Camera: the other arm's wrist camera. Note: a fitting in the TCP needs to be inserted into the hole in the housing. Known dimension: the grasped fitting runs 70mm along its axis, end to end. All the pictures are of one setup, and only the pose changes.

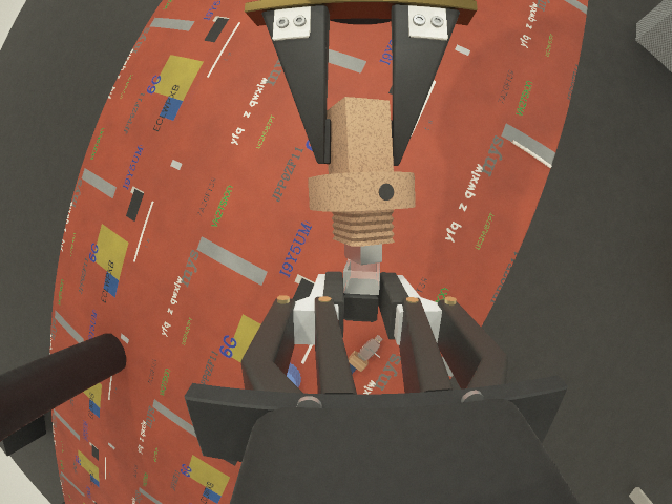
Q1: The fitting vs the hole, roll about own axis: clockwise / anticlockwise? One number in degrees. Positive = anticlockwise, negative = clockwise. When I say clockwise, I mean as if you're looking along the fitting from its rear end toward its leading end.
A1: 27
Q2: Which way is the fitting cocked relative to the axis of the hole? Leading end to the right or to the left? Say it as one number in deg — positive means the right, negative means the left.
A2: 4
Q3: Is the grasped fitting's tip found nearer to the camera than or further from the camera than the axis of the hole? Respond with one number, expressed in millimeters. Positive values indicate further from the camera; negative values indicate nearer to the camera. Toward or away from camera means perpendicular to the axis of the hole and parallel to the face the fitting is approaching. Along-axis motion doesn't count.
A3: -2
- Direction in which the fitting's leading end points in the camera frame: [0.05, 0.98, 0.18]

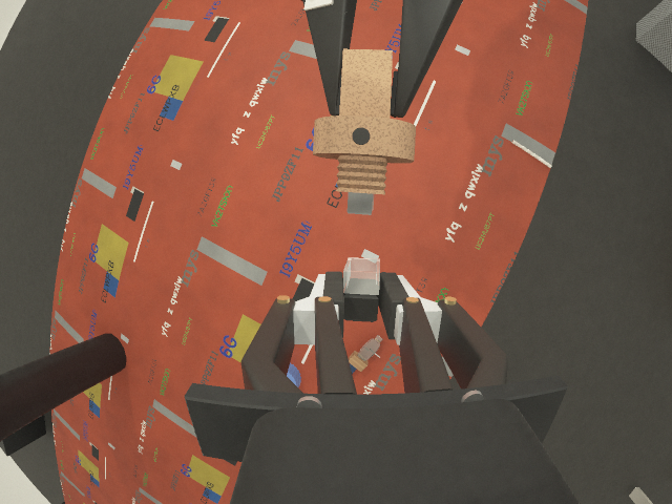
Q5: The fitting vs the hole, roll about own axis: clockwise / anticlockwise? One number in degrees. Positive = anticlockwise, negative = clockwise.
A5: -2
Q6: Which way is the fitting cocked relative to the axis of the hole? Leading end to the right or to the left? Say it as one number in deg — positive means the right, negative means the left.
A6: -2
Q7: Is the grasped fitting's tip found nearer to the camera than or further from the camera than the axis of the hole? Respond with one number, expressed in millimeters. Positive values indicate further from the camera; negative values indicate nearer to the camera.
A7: -2
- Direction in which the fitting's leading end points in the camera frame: [-0.05, 0.97, 0.23]

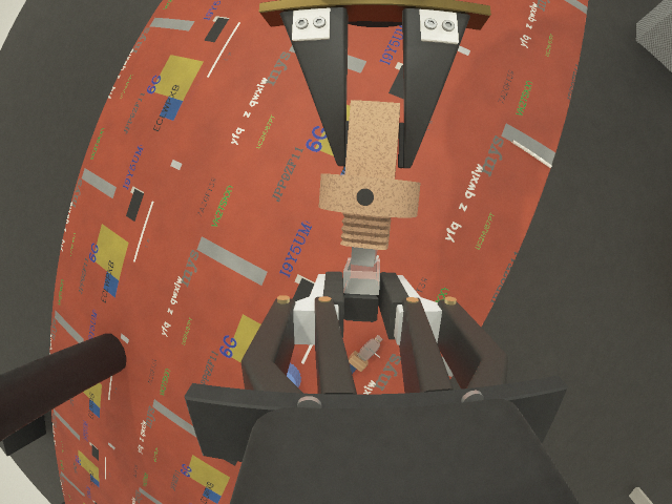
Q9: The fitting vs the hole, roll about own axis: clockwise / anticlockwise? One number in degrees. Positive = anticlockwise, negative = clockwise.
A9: -4
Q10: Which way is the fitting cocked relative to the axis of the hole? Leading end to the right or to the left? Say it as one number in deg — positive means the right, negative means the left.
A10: -3
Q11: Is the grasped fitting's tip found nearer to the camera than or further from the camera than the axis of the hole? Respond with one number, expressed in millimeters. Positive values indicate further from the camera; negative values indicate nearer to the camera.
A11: 0
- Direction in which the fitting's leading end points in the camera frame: [-0.07, 0.97, 0.23]

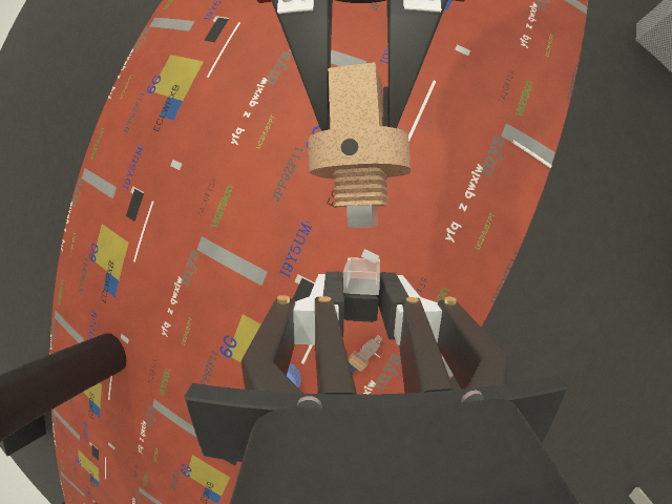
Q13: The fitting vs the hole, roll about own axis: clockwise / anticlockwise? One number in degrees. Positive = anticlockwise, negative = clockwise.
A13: -8
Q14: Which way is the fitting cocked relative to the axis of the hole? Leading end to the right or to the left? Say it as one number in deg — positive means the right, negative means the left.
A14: 4
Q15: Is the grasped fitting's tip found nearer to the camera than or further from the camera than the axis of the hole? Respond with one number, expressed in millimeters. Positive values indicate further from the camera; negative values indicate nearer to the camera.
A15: -4
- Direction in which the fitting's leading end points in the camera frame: [0.04, 0.99, 0.11]

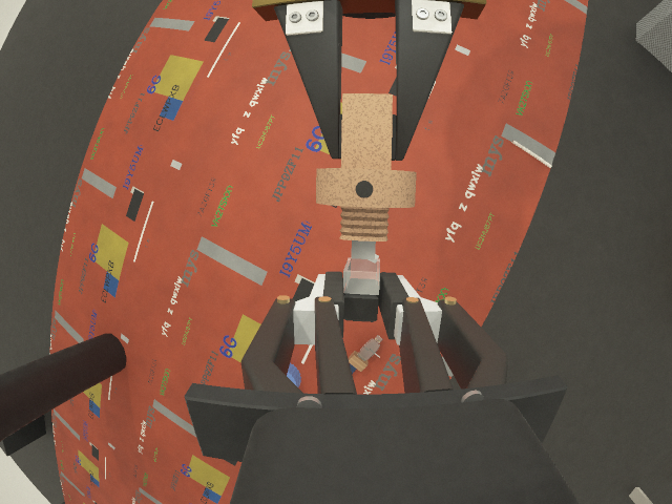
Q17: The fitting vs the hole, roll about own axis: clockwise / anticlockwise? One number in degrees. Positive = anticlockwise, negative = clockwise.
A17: 0
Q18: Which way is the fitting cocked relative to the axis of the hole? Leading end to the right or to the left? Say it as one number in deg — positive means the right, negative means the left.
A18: 0
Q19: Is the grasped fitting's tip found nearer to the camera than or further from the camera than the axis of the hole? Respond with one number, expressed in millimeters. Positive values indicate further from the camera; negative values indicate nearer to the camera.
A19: 0
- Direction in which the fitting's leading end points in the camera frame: [-0.02, 0.97, 0.23]

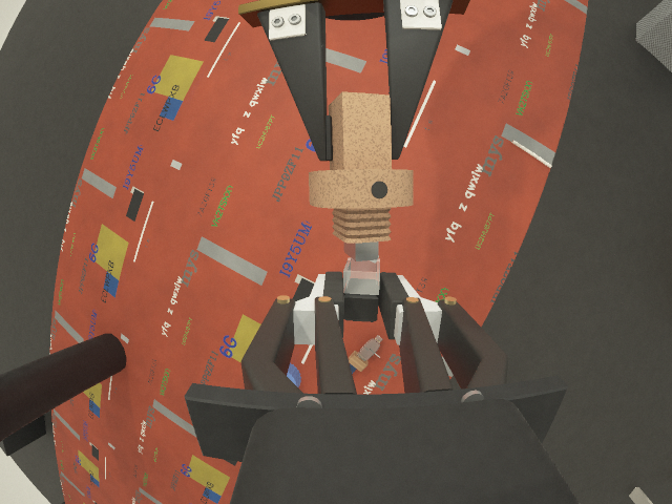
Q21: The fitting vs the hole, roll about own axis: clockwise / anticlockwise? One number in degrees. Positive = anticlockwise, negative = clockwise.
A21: 21
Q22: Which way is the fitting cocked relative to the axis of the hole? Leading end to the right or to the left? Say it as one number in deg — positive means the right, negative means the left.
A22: 3
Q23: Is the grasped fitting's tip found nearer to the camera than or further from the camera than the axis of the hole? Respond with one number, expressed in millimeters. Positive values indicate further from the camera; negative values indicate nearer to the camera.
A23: -2
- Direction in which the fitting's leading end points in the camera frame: [0.03, 0.97, 0.22]
